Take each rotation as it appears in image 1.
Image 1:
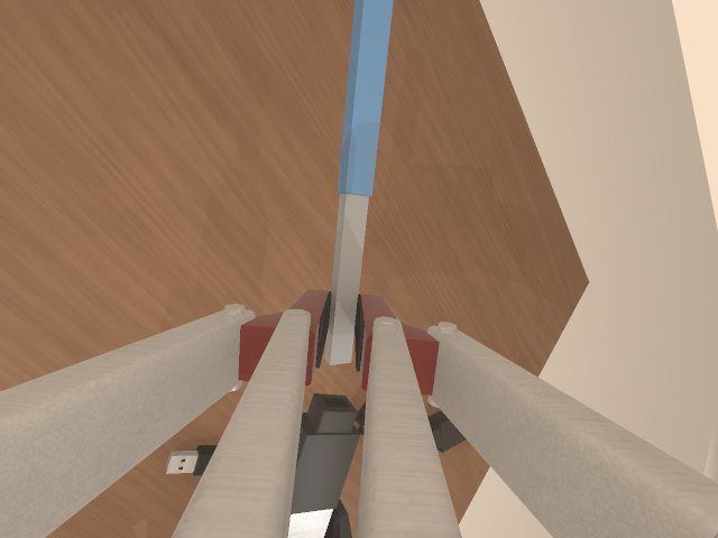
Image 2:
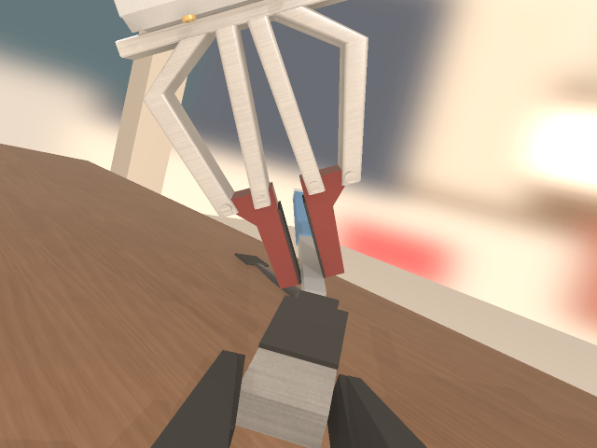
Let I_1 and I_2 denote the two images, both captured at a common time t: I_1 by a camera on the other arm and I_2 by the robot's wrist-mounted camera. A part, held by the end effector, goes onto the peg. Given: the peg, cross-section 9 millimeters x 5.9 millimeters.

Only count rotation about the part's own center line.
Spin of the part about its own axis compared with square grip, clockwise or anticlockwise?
Clockwise
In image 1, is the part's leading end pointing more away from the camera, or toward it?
Toward
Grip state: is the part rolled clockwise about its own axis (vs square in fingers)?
Yes
